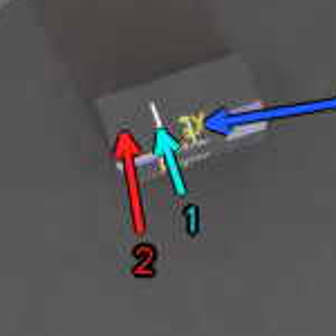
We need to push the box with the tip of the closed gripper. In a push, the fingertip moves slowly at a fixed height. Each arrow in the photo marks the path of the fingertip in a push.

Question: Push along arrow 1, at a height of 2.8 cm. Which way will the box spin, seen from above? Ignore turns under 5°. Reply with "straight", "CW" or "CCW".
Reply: CW
